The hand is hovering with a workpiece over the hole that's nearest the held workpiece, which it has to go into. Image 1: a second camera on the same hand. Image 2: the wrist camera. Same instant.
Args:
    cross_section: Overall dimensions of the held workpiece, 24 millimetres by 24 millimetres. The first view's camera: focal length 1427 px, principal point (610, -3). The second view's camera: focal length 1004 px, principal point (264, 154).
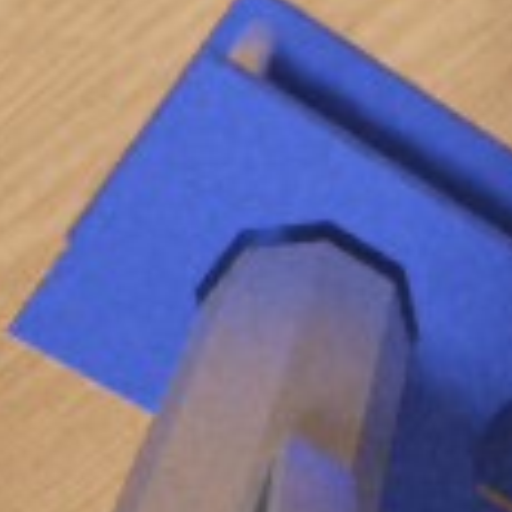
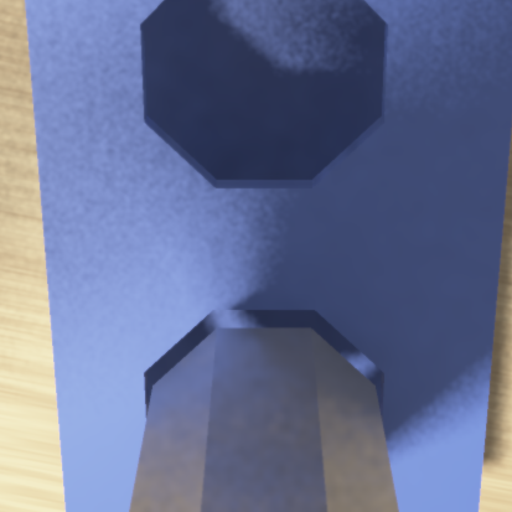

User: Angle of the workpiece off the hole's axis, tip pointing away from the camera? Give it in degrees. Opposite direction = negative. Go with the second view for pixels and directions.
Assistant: 0.0
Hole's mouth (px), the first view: (308, 315)
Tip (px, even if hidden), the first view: (308, 322)
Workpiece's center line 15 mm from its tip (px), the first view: (282, 403)
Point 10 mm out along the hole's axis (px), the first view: (292, 367)
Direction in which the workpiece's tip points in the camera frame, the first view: [0.00, -0.41, 0.91]
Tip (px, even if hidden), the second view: (264, 419)
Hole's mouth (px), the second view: (264, 415)
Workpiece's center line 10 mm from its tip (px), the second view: (264, 476)
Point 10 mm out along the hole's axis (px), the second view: (263, 471)
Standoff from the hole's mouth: 1 mm
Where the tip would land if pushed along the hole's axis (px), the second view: (264, 413)
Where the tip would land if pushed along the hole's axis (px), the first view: (309, 316)

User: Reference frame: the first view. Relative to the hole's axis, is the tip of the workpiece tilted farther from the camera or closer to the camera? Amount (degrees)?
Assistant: 0.4° closer
